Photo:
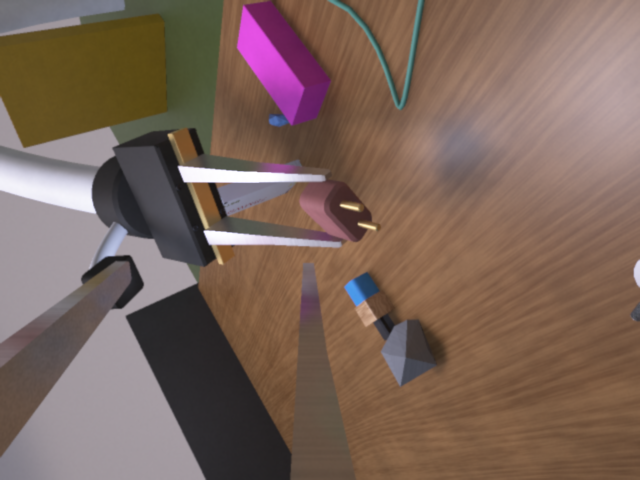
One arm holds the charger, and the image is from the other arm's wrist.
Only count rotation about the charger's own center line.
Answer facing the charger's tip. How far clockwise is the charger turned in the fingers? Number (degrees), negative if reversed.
-29
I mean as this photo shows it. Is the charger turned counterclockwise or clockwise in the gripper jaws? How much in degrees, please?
29 deg counterclockwise
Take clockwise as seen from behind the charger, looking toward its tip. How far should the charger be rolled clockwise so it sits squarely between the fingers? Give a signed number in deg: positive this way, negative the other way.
-29
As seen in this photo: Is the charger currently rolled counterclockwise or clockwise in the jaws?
Counterclockwise
